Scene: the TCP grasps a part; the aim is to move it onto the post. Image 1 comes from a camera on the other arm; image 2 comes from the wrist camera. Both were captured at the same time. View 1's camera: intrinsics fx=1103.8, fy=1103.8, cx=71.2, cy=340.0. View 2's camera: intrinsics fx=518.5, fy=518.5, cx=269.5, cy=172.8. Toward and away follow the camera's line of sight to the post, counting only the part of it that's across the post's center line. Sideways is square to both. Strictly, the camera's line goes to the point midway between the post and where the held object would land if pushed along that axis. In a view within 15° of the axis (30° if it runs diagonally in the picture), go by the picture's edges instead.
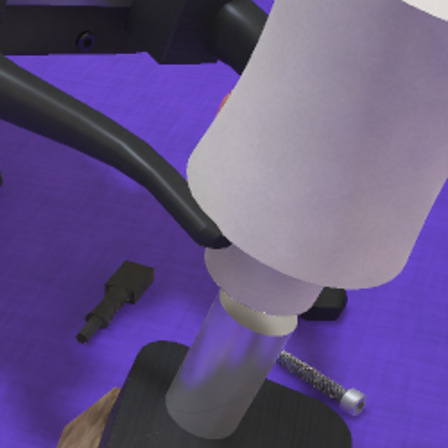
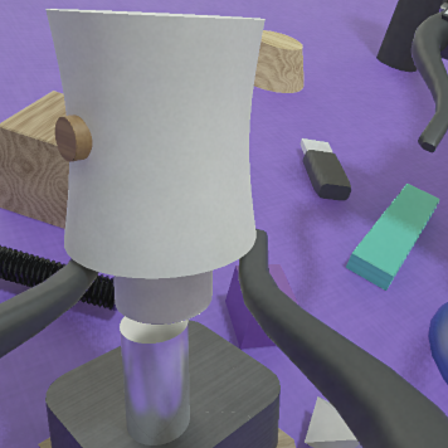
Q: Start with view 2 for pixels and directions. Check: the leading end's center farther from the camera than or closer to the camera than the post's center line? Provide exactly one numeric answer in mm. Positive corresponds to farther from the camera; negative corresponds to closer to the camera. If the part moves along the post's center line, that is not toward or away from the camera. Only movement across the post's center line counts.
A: -2
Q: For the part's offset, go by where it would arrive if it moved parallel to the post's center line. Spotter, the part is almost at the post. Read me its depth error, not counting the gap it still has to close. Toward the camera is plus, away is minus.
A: +2 mm
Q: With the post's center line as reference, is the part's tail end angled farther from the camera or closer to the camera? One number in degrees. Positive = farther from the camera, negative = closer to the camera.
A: +1.3
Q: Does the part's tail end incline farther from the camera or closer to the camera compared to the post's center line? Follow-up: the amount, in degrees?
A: Farther, 1.3°
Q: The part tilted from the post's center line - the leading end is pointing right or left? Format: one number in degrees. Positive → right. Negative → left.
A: -1.0
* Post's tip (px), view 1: [258, 306]
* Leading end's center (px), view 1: [259, 274]
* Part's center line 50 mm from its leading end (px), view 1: [389, 42]
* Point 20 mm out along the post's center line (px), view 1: [302, 225]
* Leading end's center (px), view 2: [164, 298]
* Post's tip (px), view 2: [154, 322]
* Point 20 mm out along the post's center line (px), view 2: [151, 248]
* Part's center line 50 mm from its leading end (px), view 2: [161, 85]
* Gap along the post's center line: 8 mm
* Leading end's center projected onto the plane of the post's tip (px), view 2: [165, 325]
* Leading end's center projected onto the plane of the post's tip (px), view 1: [243, 304]
